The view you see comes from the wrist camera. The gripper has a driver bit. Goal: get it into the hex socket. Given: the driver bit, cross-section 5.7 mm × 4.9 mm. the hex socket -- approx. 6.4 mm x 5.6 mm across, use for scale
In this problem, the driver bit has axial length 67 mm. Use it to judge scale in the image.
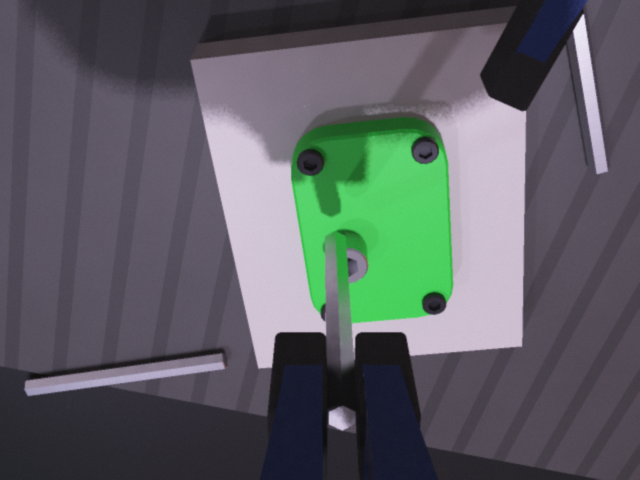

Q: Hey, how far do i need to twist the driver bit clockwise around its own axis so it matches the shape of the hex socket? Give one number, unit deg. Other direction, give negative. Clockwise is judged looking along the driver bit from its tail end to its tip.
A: -7
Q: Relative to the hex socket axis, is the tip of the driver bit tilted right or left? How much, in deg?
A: left, 1°
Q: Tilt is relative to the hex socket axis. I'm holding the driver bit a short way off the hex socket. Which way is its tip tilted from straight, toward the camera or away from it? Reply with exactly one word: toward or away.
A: away
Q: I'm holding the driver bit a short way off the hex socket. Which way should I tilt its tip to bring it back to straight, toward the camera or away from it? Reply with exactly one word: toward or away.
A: toward
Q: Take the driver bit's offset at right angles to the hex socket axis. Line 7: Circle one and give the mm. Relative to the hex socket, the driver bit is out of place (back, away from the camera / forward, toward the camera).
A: Forward, toward the camera, 10.9 mm
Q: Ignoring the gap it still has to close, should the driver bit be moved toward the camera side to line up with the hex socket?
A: No
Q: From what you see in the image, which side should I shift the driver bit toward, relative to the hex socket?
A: The right
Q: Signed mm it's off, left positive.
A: 2.7 mm
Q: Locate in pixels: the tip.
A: x=335, y=241
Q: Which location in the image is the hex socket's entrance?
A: x=346, y=267
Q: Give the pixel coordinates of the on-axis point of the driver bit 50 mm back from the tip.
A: x=339, y=360
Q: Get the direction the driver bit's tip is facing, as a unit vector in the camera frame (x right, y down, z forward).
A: [0.00, -0.43, 0.90]
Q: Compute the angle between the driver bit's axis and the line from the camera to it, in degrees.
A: 25°
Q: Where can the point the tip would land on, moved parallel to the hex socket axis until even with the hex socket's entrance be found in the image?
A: x=335, y=230
